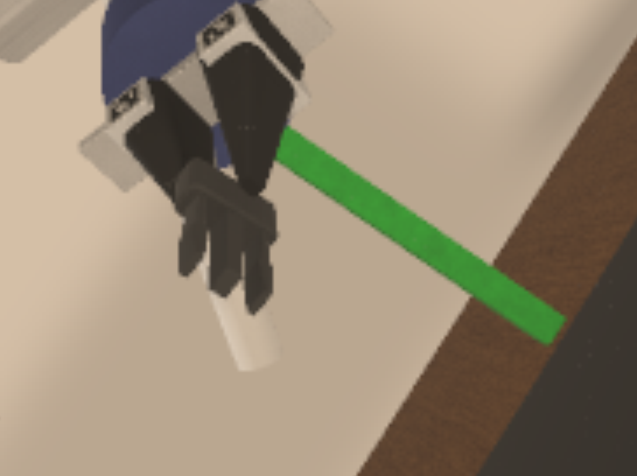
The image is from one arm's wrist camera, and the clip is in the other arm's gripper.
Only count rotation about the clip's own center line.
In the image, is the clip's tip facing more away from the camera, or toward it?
toward
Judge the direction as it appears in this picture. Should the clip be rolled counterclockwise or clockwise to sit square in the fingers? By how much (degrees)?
clockwise, 15 degrees
